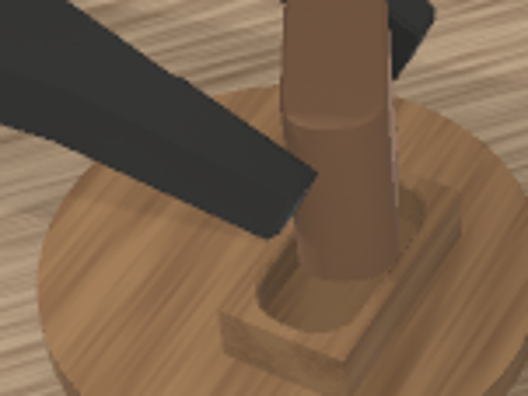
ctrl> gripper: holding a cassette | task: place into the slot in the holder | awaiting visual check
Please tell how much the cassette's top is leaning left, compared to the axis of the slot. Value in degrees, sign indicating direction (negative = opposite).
1

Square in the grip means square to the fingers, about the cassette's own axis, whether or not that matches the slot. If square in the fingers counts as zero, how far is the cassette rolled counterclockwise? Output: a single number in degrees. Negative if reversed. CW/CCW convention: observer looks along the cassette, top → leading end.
28

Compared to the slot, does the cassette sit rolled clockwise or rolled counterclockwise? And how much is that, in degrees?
28 degrees counterclockwise

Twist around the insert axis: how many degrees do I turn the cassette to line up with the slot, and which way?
28°, clockwise

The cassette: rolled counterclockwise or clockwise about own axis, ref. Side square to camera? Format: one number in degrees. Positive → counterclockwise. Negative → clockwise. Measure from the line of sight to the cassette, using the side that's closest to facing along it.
-5

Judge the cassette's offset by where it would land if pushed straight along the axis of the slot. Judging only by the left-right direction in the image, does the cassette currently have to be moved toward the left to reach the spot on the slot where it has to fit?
Yes

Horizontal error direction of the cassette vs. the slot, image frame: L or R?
R

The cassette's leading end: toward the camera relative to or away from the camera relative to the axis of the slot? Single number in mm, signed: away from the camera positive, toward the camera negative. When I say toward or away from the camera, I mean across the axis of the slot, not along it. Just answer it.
2.2

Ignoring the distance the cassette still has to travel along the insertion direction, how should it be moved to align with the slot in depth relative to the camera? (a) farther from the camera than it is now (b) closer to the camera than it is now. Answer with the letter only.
b

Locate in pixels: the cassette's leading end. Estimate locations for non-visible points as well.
(349, 205)

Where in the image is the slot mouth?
(342, 249)

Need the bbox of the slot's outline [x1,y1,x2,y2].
[258, 173, 423, 330]

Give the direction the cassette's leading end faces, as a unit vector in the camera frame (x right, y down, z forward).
[0.07, 0.71, 0.70]

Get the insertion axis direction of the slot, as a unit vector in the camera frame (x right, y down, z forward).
[0.05, 0.70, 0.71]

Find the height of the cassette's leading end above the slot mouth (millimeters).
8.1

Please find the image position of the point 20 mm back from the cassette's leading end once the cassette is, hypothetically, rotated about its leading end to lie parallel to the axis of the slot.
(343, 120)

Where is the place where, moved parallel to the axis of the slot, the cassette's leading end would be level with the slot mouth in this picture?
(351, 238)

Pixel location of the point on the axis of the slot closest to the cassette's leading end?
(339, 216)

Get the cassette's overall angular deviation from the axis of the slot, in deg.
1
